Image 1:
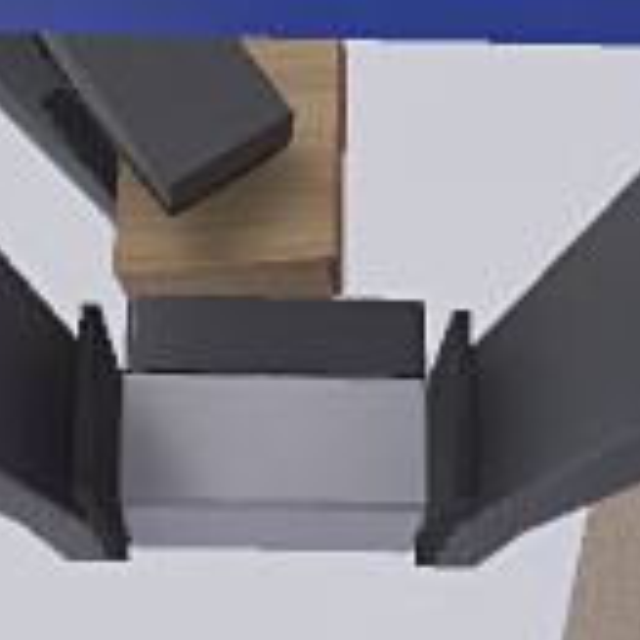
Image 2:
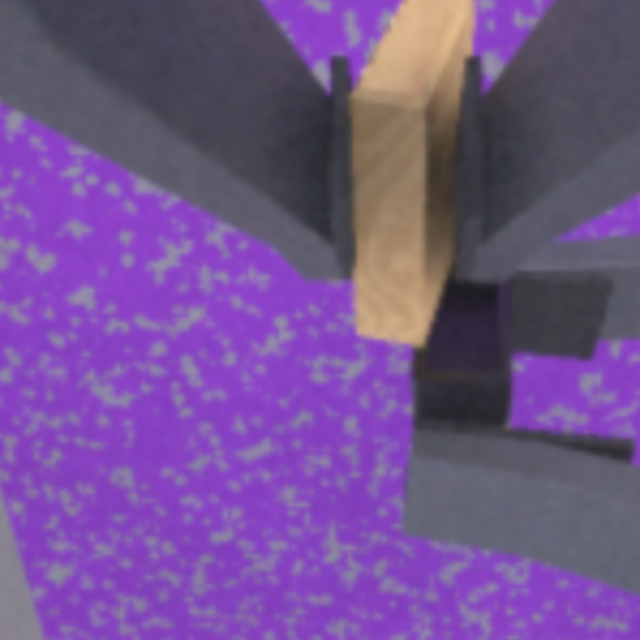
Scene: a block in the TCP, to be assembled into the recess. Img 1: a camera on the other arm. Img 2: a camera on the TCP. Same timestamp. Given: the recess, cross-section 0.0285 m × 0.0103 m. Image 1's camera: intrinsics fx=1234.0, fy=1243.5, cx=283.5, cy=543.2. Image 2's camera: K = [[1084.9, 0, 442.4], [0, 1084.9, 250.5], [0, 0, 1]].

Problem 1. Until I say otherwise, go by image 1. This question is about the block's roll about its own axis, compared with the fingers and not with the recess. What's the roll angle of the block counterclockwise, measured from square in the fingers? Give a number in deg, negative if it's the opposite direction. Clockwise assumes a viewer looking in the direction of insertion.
-14
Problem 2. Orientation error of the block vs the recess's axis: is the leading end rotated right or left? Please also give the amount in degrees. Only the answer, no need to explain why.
0°
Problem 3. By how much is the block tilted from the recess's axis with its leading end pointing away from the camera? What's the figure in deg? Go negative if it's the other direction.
2
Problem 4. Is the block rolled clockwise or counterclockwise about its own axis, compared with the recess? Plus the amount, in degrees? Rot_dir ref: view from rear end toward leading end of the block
11° clockwise
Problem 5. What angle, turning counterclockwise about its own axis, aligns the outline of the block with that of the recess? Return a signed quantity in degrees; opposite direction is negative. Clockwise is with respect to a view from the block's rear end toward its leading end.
11
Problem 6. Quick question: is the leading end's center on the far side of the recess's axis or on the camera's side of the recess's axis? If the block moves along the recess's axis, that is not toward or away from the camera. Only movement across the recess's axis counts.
Far side
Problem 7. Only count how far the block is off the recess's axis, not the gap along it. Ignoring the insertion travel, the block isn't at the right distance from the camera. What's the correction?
Bring it closer to the camera.
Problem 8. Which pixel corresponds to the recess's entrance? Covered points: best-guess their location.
(276, 329)
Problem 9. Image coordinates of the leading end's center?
(228, 290)
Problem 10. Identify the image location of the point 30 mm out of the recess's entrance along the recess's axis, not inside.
(280, 108)
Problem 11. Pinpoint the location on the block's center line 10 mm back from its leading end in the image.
(231, 216)
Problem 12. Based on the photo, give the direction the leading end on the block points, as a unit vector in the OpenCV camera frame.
[-0.02, 0.95, -0.30]
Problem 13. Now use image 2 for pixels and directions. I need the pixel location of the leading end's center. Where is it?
(414, 279)
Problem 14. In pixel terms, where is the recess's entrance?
(463, 300)
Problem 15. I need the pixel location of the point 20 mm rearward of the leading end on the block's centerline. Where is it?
(415, 158)
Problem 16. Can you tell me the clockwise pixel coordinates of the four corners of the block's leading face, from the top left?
(412, 222), (457, 229), (416, 345), (366, 336)
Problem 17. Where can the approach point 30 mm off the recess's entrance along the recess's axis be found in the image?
(463, 126)
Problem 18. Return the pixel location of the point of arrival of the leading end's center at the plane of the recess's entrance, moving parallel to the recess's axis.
(416, 327)
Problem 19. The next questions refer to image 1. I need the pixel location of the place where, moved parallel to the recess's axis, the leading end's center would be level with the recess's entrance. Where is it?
(226, 356)
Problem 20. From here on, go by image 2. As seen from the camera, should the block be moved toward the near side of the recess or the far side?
far
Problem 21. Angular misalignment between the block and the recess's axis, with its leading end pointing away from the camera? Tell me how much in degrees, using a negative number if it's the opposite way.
0
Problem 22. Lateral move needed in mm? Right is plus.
6.9 mm
